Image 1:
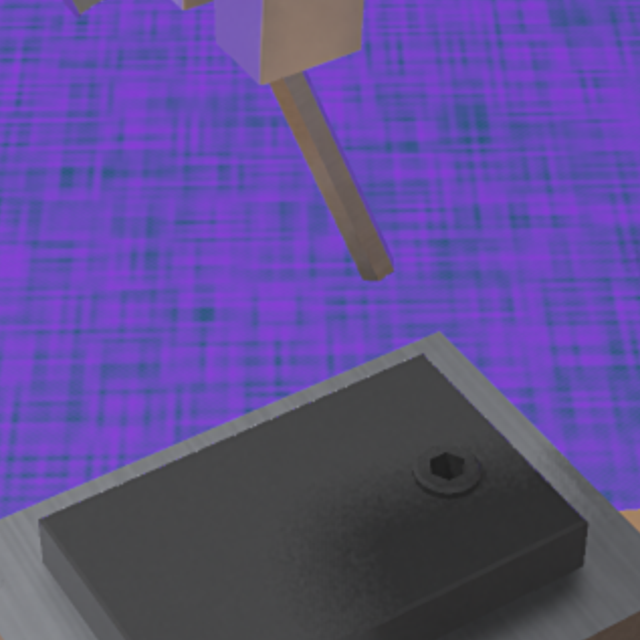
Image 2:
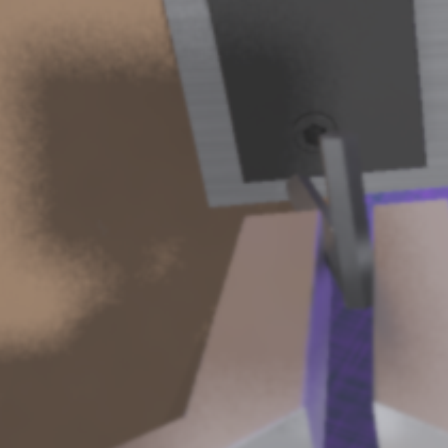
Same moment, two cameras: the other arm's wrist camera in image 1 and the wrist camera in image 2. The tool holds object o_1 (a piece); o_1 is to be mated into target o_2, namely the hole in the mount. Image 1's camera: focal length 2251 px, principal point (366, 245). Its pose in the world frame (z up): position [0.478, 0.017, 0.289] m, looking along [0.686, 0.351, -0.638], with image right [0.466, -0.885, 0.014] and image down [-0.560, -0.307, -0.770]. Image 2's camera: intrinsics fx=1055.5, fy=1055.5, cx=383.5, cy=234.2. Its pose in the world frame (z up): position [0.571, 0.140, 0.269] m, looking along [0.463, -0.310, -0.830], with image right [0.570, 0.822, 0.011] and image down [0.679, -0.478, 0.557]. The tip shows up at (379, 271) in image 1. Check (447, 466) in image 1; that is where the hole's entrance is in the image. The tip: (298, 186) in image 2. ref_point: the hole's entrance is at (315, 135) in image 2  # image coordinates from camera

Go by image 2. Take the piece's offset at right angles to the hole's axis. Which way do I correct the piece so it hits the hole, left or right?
right

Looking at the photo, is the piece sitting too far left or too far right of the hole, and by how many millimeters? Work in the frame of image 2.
Too far left, 2 mm

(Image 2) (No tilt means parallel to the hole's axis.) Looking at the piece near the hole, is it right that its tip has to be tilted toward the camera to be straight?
Yes

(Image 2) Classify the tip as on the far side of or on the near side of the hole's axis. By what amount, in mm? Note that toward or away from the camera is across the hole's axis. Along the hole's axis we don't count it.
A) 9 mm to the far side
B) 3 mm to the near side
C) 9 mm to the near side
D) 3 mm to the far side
C

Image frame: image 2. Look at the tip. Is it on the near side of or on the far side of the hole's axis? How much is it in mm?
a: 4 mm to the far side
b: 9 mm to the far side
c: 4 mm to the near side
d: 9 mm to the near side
d

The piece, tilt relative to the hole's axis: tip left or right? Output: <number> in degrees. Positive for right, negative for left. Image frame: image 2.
-10

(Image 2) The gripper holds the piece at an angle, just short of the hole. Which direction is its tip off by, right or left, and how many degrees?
Left, 10 degrees
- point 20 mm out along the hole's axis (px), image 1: (455, 325)
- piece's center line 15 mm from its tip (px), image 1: (322, 150)
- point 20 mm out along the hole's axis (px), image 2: (309, 201)
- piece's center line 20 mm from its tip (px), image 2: (322, 225)
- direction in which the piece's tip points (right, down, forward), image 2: [-0.22, -0.26, 0.94]
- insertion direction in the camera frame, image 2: [-0.01, -0.56, 0.83]
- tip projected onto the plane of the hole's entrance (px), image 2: (309, 83)
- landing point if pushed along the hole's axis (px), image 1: (373, 497)
